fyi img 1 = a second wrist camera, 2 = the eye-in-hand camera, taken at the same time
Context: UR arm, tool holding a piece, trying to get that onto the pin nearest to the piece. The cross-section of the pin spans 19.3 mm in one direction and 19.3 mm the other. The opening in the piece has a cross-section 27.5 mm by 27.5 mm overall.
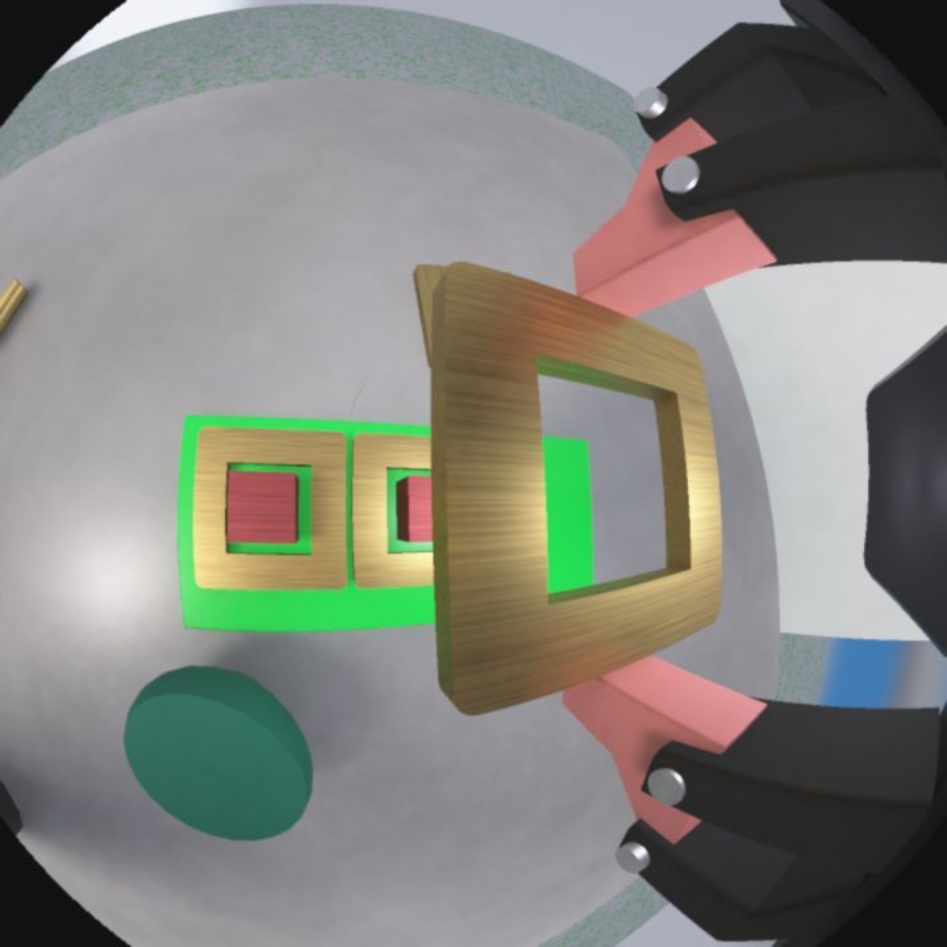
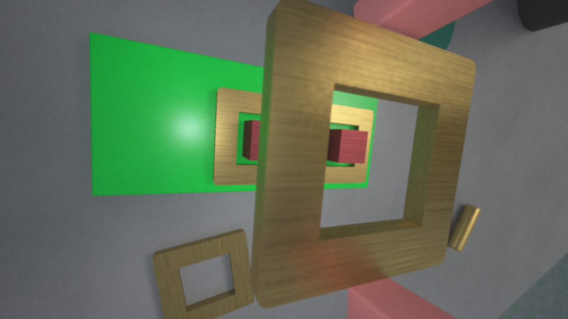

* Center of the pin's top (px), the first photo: (440, 508)
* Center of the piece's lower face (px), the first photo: (604, 481)
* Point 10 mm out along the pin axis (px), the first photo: (452, 507)
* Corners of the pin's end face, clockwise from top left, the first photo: (408, 475), (470, 477), (471, 540), (409, 542)
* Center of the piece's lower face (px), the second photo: (366, 162)
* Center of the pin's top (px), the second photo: (270, 141)
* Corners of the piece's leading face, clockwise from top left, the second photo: (267, 7), (453, 67), (425, 253), (248, 291)
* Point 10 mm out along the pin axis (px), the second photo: (278, 142)
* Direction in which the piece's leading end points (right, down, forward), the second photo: [-0.39, -0.13, 0.91]
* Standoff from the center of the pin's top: 6.53 cm
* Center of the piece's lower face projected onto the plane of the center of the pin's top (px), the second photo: (268, 143)
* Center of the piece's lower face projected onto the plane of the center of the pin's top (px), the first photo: (444, 505)
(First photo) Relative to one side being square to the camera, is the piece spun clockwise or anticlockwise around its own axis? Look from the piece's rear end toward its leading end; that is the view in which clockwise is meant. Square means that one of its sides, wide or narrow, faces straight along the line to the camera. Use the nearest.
Clockwise
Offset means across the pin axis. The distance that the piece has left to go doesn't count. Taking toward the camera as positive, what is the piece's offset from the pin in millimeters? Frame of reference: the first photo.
-1.2 mm
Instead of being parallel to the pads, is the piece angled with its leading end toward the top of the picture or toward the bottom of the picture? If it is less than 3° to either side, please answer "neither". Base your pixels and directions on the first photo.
Down
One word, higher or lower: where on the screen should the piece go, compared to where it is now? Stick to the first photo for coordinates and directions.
lower
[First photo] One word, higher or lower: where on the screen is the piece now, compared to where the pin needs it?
higher
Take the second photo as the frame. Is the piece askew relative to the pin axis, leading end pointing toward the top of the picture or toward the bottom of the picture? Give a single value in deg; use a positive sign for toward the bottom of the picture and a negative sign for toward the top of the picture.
0
